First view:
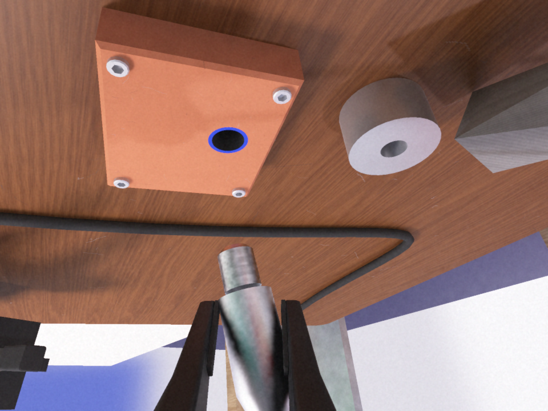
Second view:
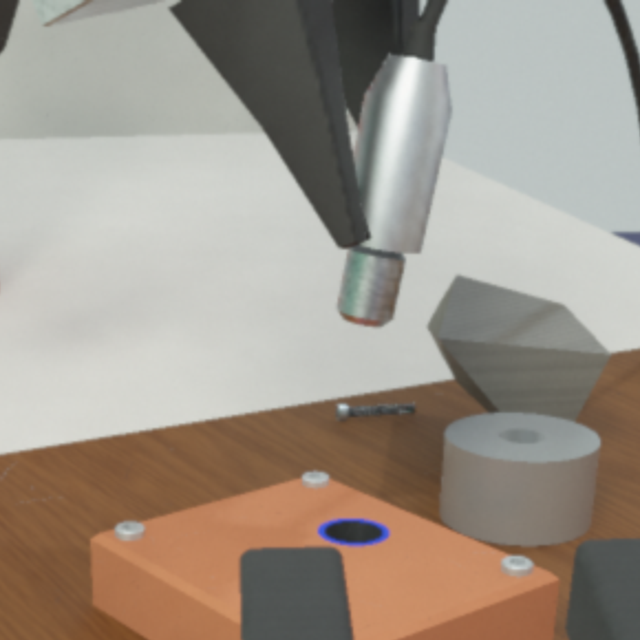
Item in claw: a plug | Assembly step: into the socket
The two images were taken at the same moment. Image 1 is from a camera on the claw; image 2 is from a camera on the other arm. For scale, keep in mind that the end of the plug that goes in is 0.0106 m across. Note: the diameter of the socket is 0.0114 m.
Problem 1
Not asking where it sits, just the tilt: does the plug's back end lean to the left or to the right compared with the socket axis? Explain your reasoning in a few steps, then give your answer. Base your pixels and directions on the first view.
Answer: Tip at [234, 248]
30 mm back along its center line: [258, 354]
If it were straight, that would be at [240, 356]
The difference has a component of 18.5 px to the right
At about 3.88 px/mm, that's 18.5 / 3.88 = 4.8 mm
Its back end leans asin(4.8 / 30) = 9° that way, so its tip points to the left
Answer: right
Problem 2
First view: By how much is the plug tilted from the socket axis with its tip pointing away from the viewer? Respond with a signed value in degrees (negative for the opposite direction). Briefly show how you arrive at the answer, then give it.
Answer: If it were straight, the plug would be seen about 66° from end-on
It's seen about 72° from end-on
Its back end leans 72 - 66 = 6° away from the viewer, so its tip points toward the viewer
Answer: -6
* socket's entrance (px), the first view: [228, 140]
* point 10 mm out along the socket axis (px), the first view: [229, 163]
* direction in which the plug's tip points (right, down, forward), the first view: [-0.25, -0.88, 0.40]
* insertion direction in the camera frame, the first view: [-0.10, -0.86, 0.50]
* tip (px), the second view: [362, 322]
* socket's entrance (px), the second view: [353, 531]
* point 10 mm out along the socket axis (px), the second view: [355, 483]
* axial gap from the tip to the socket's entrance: 40.9 mm
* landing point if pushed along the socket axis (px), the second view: [353, 531]
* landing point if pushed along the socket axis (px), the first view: [228, 140]
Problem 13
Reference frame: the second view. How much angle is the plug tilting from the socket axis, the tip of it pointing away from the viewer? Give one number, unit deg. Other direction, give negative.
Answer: -5
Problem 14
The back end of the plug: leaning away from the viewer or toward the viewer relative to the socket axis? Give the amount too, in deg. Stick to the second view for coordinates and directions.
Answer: away, 5°
